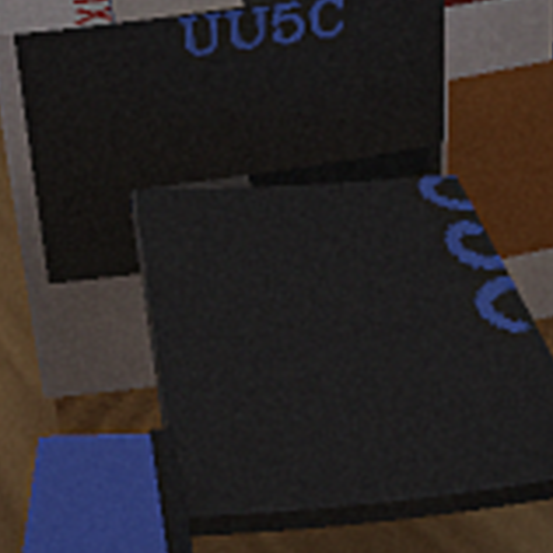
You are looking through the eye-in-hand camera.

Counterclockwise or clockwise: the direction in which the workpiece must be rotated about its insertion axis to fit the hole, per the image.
counterclockwise
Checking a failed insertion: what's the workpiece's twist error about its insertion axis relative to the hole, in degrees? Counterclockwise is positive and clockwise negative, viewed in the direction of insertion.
-8°
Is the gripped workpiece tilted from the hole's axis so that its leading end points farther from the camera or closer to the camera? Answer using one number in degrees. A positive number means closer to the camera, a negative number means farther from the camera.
0
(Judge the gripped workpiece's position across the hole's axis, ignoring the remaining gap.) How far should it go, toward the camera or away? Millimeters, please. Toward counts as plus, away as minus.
-4.5 mm
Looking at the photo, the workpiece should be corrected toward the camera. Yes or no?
No
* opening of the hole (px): [283, 183]
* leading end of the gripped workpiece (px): [296, 195]
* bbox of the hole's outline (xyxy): [128, 144, 432, 218]
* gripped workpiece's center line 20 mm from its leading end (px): [356, 372]
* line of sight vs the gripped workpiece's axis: 36°
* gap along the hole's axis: 8.2 mm
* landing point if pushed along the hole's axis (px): [277, 137]
